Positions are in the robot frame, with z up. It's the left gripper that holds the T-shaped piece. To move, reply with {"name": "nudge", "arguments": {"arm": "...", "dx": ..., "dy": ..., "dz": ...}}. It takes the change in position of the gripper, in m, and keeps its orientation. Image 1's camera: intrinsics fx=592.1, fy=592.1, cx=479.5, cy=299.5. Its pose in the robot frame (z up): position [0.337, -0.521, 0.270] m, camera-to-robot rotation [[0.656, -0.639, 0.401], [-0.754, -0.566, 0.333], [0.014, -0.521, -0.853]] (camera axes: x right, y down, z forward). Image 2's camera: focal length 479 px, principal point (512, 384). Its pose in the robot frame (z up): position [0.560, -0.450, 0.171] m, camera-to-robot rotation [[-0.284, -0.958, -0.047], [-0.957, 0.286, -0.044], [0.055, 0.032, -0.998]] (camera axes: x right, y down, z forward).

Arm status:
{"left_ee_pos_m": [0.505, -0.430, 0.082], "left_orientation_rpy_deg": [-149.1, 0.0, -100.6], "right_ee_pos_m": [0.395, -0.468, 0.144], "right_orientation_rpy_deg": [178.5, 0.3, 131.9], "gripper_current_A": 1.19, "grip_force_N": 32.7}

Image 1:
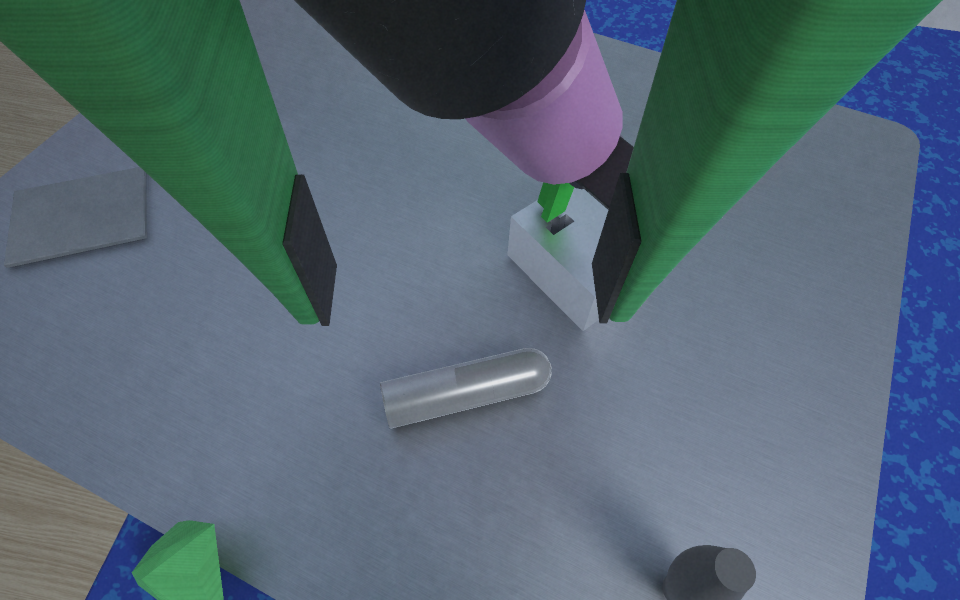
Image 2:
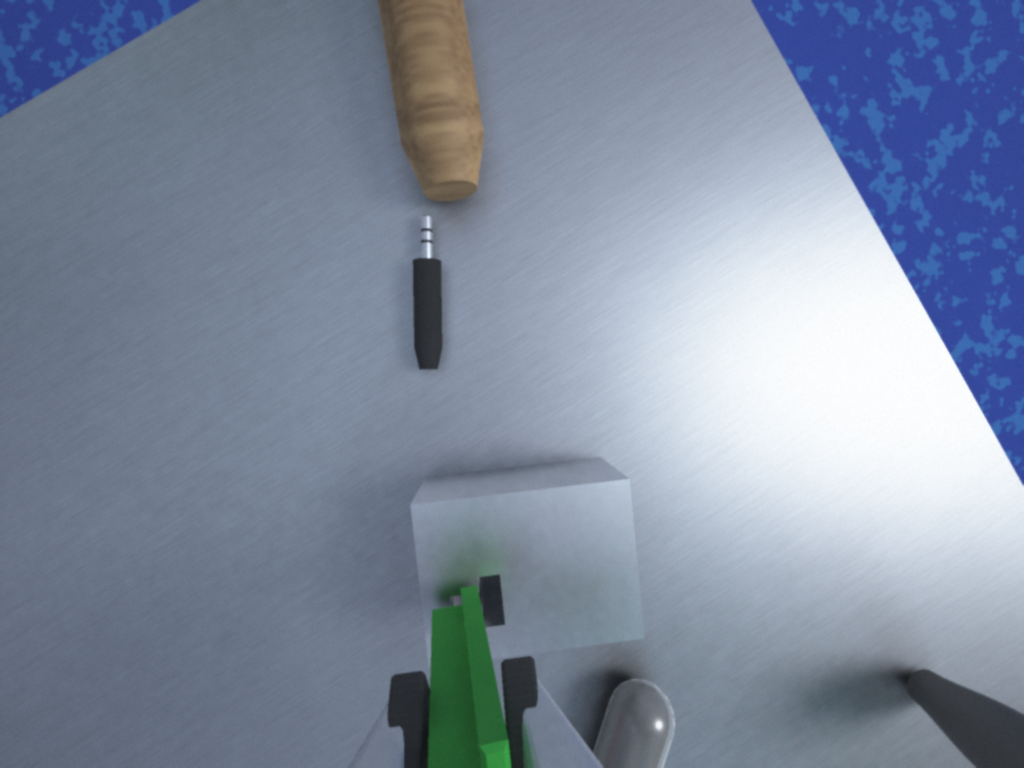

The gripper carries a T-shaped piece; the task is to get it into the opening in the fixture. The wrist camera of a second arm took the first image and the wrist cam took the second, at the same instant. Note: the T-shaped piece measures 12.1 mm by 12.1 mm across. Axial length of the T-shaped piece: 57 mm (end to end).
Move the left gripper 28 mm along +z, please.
{"name": "nudge", "arguments": {"arm": "left", "dx": 0.000, "dy": 0.000, "dz": 0.028}}

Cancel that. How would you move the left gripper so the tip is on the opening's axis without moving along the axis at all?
{"name": "nudge", "arguments": {"arm": "left", "dx": -0.001, "dy": -0.005, "dz": 0.000}}

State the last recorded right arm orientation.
[178.5, 0.3, 131.9]
